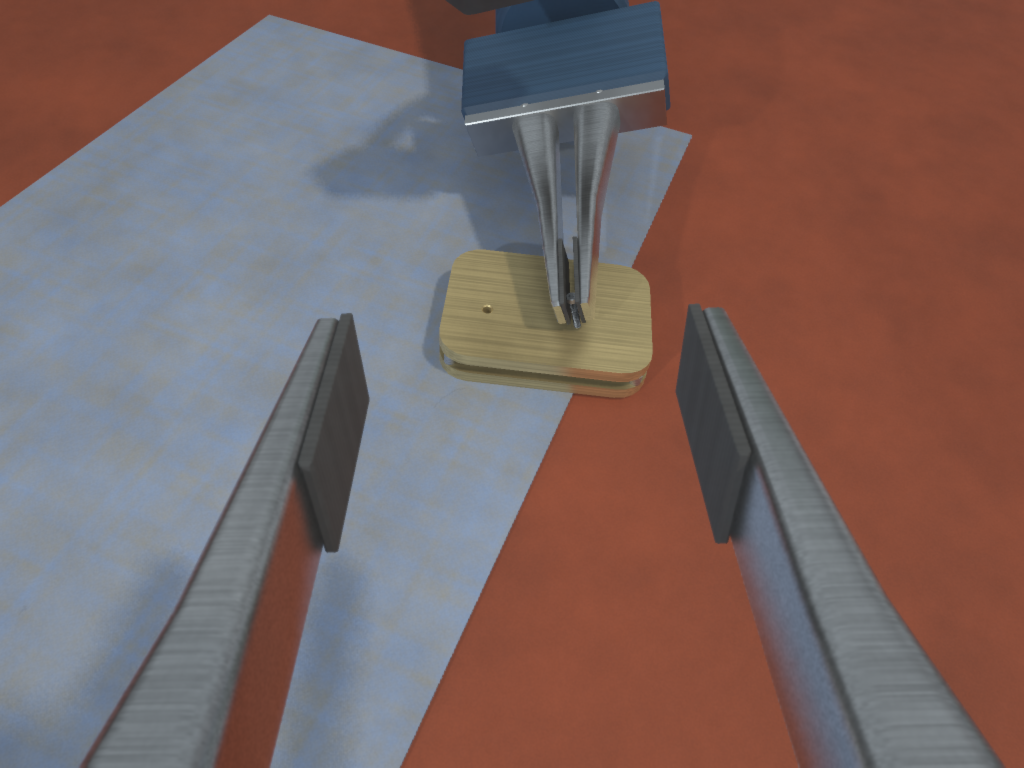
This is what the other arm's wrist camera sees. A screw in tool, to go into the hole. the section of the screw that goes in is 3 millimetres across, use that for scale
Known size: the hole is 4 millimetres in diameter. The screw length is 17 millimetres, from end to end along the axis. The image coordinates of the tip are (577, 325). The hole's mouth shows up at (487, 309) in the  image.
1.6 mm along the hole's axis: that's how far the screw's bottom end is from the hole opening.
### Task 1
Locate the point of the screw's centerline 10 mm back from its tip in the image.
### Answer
(574, 309)

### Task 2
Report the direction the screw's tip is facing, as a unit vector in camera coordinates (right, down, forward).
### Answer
[0.20, 0.63, 0.75]

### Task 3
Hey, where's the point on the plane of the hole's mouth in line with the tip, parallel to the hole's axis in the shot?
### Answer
(577, 328)

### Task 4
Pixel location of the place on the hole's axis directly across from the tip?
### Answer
(487, 306)

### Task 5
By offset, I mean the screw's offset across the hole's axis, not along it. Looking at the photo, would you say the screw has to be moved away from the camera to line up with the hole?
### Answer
Yes

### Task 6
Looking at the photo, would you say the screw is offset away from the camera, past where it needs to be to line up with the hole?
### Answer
No

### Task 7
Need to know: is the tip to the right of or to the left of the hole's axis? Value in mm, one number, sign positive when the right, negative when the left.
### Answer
+39

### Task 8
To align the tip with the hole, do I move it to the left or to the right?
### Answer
Left
